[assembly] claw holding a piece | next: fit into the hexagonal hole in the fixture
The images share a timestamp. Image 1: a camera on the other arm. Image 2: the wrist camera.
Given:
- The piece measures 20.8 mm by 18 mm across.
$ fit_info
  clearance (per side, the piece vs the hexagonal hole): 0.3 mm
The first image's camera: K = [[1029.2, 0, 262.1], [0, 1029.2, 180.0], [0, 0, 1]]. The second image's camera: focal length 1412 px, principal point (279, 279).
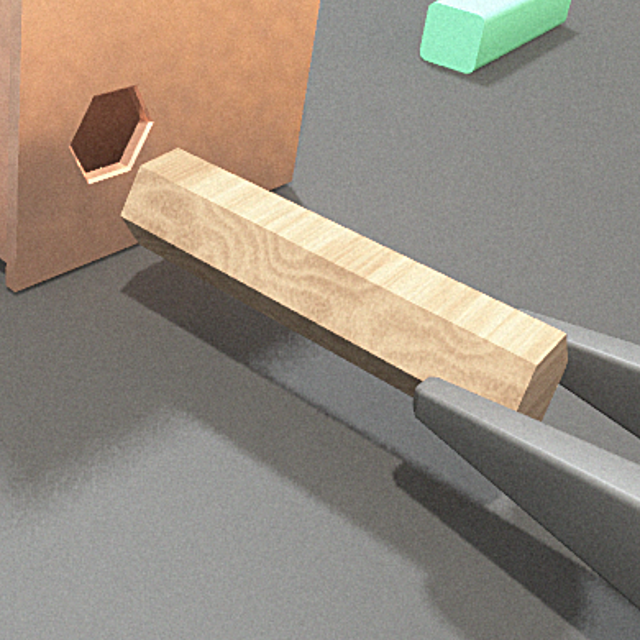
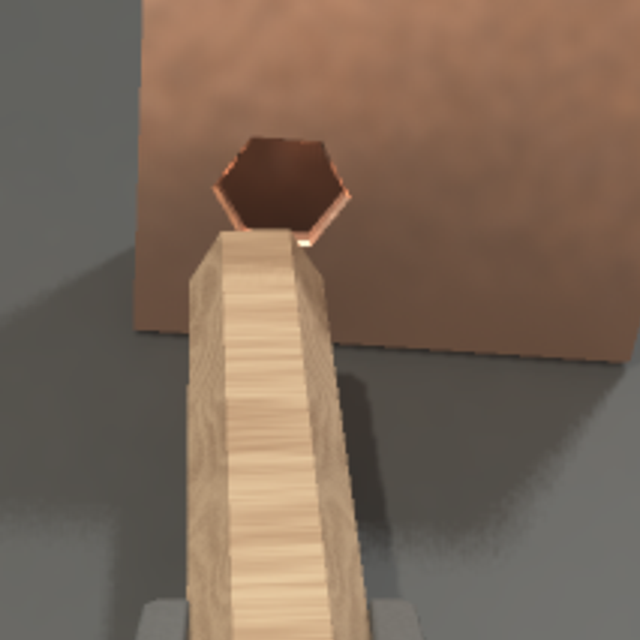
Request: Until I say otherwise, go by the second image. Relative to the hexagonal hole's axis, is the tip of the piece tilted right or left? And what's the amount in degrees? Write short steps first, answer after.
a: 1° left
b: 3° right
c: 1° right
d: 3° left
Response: Tip at (255, 279)
50 mm back along its center line: (269, 496)
If it were straight, that would be at (250, 495)
The difference has a component of 19.4 px right
At about 7.9 px/mm, that's 19.4 / 7.9 = 2.5 mm
Its rear end leans asin(2.5 / 50) = 3° that way, so its tip points left
=> d

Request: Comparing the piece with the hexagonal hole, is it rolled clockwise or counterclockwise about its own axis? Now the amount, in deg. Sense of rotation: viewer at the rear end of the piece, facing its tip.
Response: Counterclockwise, 5°

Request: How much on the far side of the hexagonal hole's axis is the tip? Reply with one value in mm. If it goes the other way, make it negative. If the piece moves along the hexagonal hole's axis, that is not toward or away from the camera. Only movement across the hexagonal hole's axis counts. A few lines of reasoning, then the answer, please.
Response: The second image: tip at (255, 279), hexagonal hole at (281, 192)
The first image: tip at (158, 196), hexagonal hole at (112, 134)
Let g be the gap along the axis, d the offset away from the second image's camera, and s the offset to the right in the second image
s ≈ -4.0 mm
In the second image it looks 13.5 mm out along the axis: 0.49 g + 0.87 d + 0.02 s = 13.5
In the first image it looks 13.6 mm out along the axis: 0.74 g + 0.41 d + 0.53 s = 13.6
Solving: g = 18.3 mm, d = 5.3 mm
=> 5.3
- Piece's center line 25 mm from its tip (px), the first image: (255, 246)
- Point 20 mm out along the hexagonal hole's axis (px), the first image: (179, 170)
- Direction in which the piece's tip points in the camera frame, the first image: [-0.77, -0.37, 0.52]
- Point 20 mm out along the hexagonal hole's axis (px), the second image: (281, 257)
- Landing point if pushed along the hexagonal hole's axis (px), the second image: (257, 219)
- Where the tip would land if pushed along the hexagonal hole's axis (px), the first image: (97, 162)
